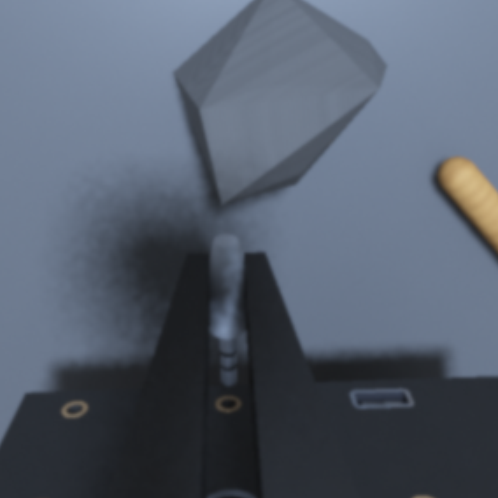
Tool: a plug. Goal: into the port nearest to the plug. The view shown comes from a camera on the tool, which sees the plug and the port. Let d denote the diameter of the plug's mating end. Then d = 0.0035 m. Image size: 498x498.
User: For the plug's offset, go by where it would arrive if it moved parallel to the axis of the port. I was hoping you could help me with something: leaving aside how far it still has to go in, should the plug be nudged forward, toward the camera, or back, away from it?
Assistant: back
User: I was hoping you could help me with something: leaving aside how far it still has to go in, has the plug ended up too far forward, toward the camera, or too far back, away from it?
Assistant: forward
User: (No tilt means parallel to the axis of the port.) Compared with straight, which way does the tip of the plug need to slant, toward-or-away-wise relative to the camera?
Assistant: Toward the camera
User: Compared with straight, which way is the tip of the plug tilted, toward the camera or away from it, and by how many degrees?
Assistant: Away from the camera, 7.0°
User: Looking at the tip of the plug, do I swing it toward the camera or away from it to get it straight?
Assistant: Toward
